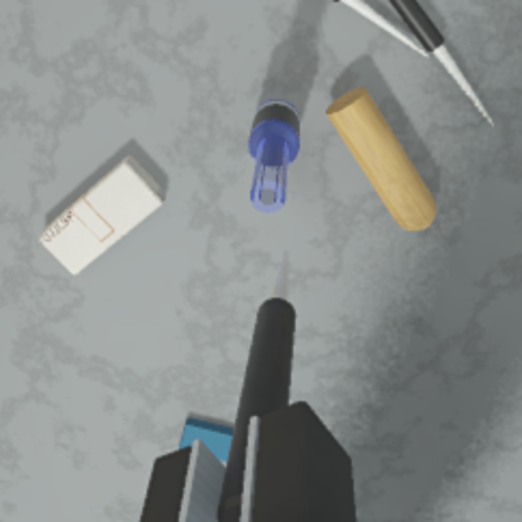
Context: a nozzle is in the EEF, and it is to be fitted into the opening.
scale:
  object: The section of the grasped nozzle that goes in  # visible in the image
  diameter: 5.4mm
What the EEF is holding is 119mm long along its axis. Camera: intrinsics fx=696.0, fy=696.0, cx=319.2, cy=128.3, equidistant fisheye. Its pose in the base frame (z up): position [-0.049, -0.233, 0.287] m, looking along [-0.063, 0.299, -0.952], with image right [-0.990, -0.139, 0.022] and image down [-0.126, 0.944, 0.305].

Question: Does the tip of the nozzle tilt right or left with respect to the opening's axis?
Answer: Right
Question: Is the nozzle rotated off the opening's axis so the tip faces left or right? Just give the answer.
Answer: Right
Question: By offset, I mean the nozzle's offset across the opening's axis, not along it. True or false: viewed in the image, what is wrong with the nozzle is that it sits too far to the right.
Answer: True
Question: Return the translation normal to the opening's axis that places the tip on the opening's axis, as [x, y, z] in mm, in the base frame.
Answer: [7.4, -9.5, 0.0]
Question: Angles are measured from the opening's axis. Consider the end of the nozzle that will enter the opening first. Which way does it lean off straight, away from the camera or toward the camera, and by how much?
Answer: Away from the camera, 8°
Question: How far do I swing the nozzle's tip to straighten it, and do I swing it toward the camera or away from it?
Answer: 8°, toward the camera
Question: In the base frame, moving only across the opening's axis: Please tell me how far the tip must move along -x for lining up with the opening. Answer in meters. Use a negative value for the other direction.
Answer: -0.0074
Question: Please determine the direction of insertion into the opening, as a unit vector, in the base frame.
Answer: [0.00, 0.00, -1.00]
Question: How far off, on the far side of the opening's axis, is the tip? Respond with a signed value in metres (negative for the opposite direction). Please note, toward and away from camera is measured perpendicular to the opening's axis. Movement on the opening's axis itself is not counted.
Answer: 0.0098
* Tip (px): (285, 252)
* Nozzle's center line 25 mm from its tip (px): (281, 283)
